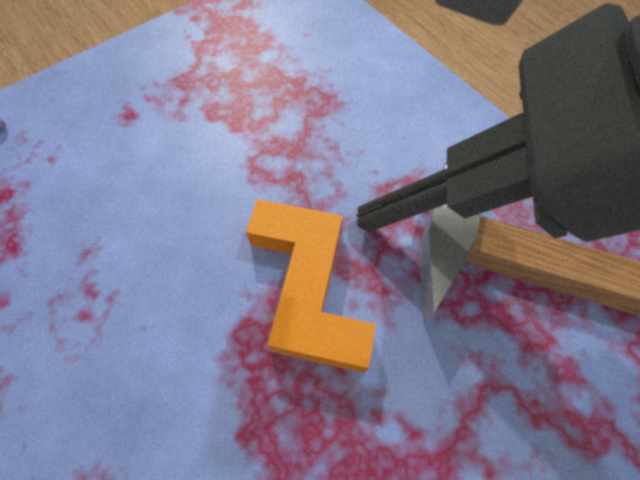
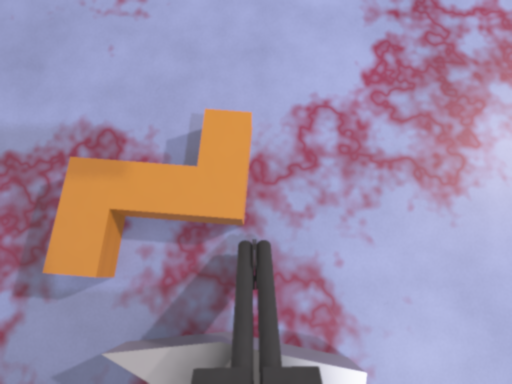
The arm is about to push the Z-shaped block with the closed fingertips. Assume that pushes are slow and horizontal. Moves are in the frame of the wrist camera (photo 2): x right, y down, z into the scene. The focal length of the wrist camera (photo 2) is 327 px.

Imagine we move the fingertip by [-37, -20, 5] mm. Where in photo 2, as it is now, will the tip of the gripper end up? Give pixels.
[185, 212]

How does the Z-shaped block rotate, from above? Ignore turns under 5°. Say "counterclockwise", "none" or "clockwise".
counterclockwise

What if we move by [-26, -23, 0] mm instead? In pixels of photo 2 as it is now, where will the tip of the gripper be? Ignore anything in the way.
[204, 206]
